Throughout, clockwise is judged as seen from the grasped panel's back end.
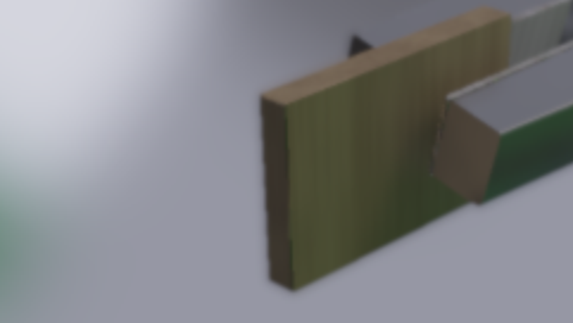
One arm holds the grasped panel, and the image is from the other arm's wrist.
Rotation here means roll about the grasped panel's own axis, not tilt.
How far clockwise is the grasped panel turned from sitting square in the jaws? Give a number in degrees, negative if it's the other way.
14
